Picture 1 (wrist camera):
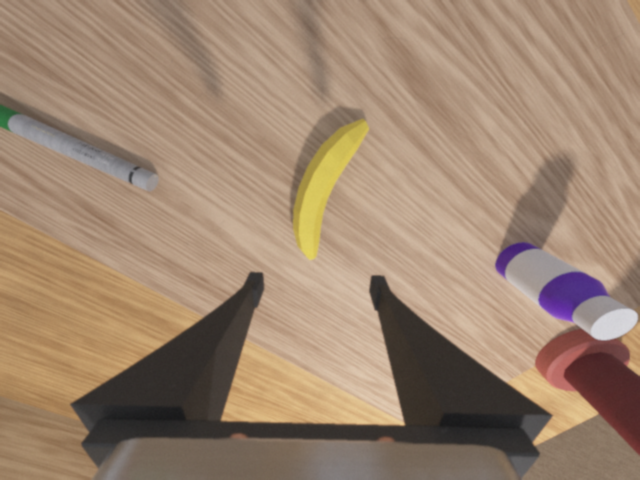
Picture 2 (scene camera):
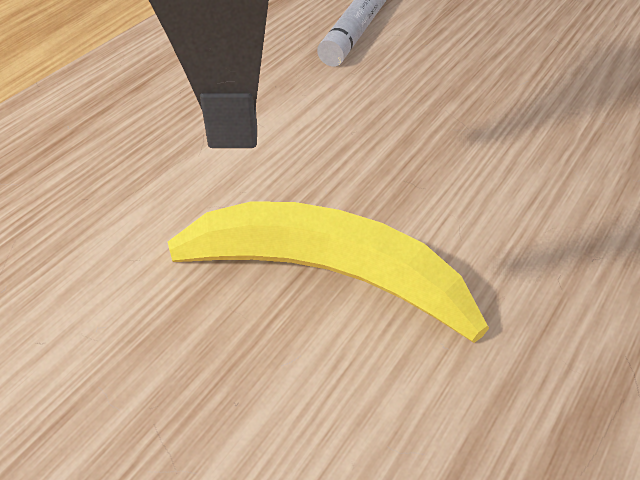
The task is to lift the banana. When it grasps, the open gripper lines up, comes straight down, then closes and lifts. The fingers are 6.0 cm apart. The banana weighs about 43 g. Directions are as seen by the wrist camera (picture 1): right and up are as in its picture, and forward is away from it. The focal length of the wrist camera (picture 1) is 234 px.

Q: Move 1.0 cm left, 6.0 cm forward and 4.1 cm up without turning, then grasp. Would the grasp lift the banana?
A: No

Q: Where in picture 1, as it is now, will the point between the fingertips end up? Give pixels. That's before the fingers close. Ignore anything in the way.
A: [305, 219]
